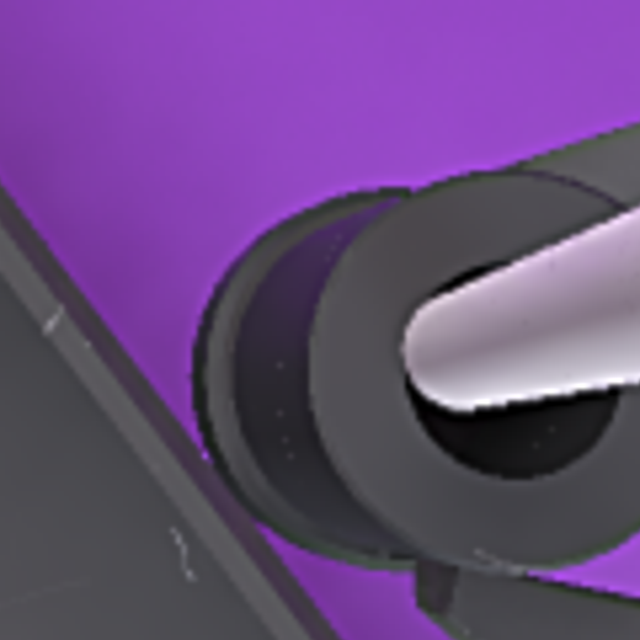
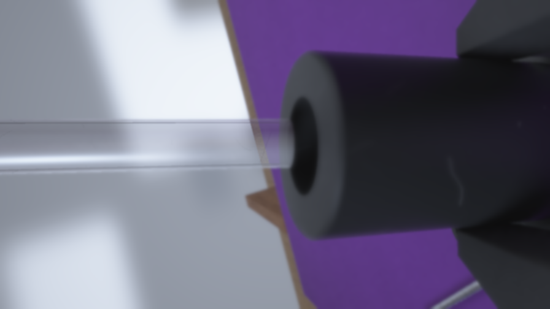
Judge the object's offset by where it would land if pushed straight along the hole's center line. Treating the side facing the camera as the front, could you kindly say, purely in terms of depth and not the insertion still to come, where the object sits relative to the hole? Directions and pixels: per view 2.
Behind it

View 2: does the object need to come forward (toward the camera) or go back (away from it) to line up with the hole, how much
forward, 3 mm

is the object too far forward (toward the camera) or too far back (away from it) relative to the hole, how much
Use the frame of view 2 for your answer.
too far back, 3 mm

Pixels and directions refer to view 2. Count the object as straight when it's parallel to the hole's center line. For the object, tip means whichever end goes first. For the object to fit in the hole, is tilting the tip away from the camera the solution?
Yes
